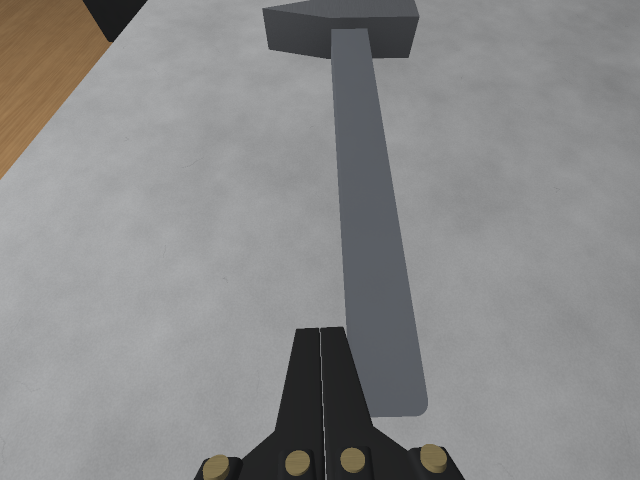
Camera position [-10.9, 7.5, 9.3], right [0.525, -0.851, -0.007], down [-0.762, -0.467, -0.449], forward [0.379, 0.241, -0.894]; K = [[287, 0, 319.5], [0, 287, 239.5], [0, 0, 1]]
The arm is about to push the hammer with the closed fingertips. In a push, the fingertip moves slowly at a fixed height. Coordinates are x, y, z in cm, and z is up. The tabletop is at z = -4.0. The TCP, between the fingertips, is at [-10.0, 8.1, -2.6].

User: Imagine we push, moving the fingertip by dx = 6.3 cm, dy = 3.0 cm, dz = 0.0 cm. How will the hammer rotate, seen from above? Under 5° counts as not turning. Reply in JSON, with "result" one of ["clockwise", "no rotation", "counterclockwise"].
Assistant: {"result": "no rotation"}

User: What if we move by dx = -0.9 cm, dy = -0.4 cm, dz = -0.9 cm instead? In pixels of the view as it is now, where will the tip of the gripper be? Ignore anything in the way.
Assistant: [316, 379]

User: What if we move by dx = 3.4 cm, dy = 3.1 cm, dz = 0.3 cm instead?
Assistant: [302, 242]

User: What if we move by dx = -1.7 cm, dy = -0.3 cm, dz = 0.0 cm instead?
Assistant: [304, 398]
